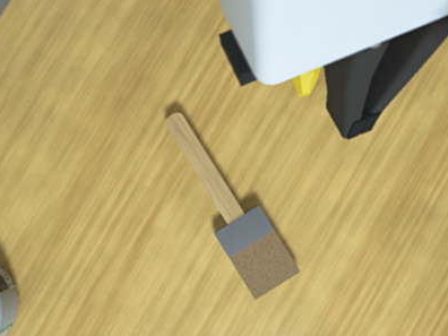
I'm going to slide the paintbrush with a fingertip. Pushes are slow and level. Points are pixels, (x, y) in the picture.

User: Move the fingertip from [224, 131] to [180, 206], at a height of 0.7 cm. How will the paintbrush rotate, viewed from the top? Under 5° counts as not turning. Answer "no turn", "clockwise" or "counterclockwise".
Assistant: counterclockwise

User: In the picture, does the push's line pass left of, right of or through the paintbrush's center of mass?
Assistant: Left of it

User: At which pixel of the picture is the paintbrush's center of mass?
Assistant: [235, 217]

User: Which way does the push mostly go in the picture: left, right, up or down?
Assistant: down
